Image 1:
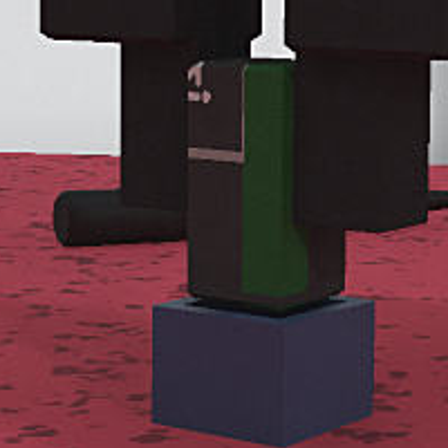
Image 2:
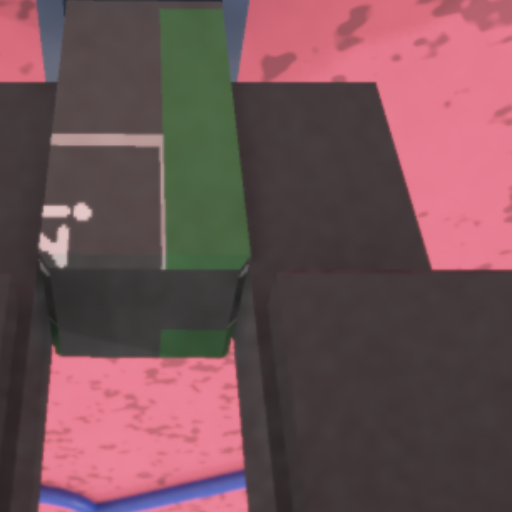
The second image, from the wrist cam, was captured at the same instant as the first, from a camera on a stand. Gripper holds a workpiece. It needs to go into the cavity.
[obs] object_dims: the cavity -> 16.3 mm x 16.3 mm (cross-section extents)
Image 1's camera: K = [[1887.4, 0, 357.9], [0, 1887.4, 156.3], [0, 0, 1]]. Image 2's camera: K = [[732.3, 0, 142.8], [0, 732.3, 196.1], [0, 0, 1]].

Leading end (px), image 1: (266, 296)
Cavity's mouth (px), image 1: (265, 302)
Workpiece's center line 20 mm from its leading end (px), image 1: (268, 151)
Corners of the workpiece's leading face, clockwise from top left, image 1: (194, 298), (255, 283), (337, 295), (278, 310)
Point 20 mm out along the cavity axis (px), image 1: (267, 157)
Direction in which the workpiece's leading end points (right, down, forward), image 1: [-0.02, 0.99, 0.11]
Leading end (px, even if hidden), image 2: (143, 57)
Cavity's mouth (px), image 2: (141, 52)
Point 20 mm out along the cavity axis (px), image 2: (141, 193)
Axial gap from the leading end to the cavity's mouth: 1 mm
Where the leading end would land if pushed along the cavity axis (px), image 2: (143, 52)
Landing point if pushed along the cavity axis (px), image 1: (266, 302)
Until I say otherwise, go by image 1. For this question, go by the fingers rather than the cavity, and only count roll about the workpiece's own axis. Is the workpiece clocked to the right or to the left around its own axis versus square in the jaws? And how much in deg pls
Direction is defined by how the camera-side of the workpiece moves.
1° left
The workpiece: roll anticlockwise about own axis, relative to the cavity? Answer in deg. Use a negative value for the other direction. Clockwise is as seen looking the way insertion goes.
0
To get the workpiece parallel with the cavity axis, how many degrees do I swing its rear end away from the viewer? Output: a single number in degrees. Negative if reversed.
0
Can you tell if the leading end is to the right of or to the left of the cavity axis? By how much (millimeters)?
0 mm
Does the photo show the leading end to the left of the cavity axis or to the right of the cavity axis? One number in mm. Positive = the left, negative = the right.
0
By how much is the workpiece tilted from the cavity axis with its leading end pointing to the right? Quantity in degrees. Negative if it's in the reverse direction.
0
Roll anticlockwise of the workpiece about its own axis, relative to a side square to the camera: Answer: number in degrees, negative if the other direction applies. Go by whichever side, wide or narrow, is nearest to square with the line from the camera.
-36
